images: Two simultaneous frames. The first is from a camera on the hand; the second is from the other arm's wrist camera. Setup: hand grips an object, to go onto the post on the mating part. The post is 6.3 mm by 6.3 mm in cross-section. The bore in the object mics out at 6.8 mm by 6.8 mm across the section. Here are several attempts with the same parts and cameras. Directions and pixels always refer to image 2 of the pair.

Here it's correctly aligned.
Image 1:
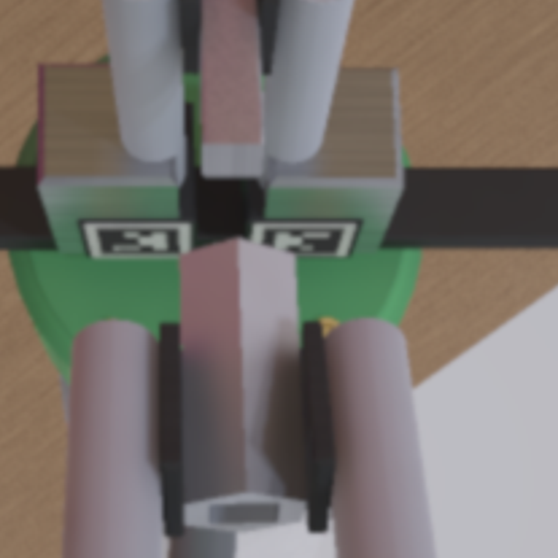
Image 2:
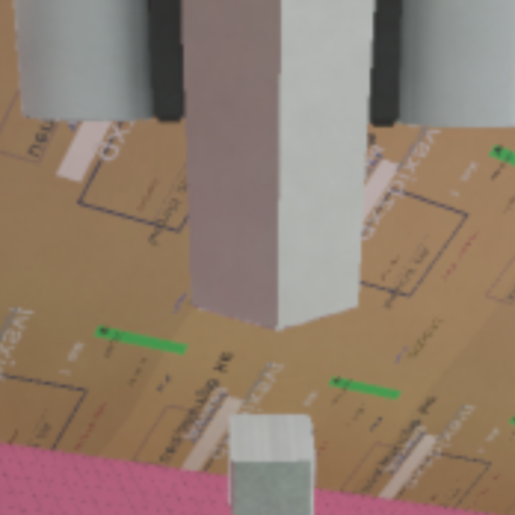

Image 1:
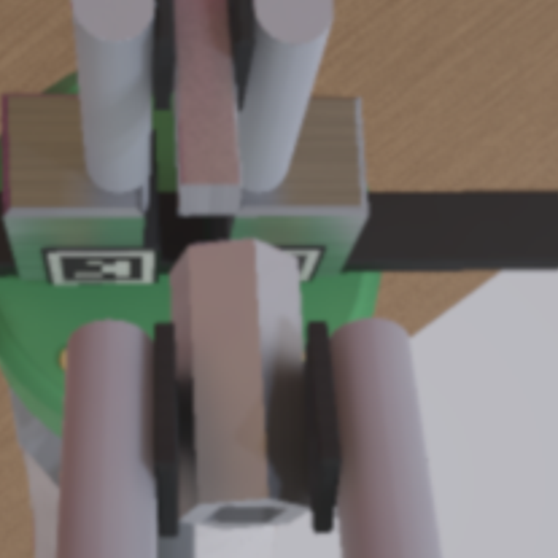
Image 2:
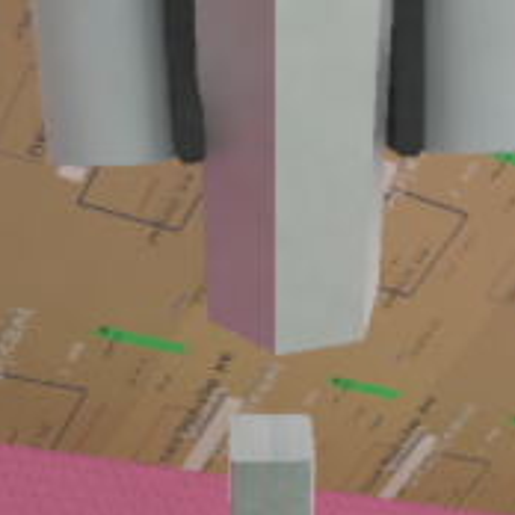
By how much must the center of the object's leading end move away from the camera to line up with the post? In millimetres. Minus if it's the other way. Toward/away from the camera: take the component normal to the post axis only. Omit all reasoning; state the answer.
-3.2
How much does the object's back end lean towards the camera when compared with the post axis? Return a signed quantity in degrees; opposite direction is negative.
+4
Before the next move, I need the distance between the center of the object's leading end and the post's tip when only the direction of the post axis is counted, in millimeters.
9.1

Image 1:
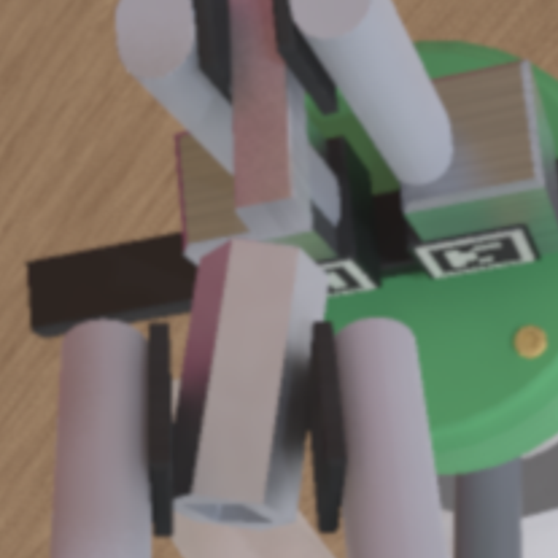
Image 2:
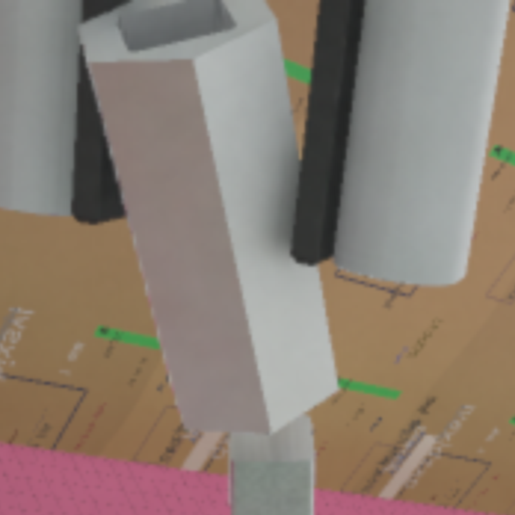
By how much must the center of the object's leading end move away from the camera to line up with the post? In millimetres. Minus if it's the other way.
+0.9
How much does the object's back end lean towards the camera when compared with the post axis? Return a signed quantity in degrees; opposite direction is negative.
+1
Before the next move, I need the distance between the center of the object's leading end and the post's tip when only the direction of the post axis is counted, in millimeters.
4.6

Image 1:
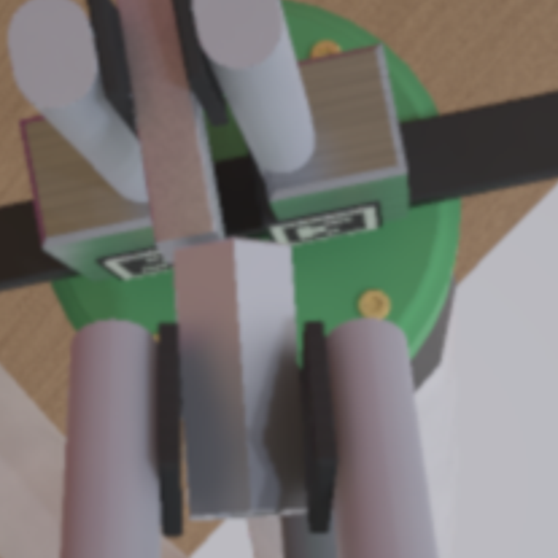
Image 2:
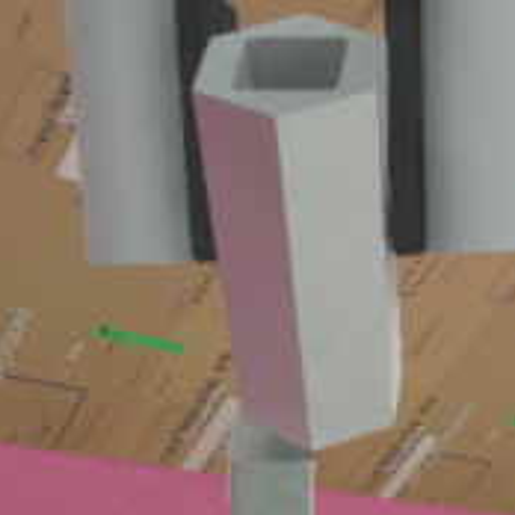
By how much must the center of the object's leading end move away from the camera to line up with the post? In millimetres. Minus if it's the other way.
-2.3
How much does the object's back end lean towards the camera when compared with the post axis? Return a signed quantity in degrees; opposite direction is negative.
+7
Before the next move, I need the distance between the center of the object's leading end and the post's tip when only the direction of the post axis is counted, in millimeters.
2.2

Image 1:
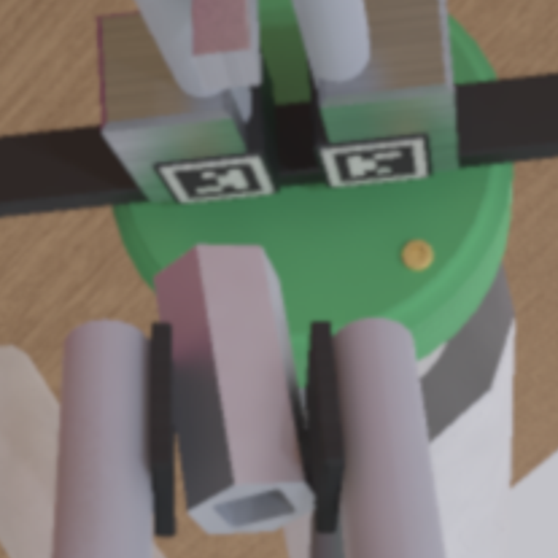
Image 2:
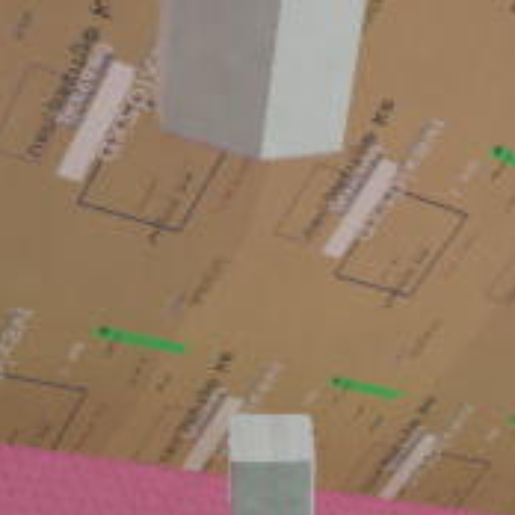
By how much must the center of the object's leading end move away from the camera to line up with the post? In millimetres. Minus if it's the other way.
+0.6
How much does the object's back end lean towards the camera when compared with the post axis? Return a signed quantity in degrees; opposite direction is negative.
-5
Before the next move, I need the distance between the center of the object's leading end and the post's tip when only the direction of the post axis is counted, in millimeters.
24.0

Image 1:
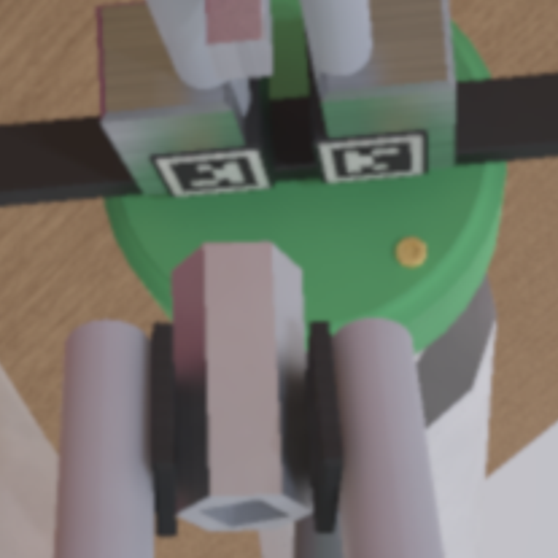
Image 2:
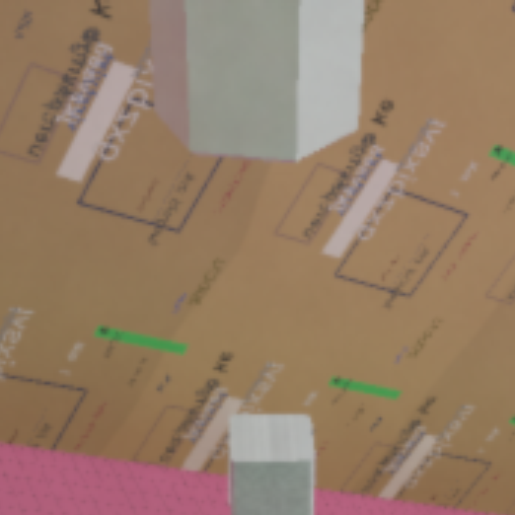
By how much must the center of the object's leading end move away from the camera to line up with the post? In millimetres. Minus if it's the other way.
+0.7
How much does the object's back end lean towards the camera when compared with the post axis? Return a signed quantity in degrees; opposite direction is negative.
0
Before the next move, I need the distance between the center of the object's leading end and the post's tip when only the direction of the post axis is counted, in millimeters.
24.2
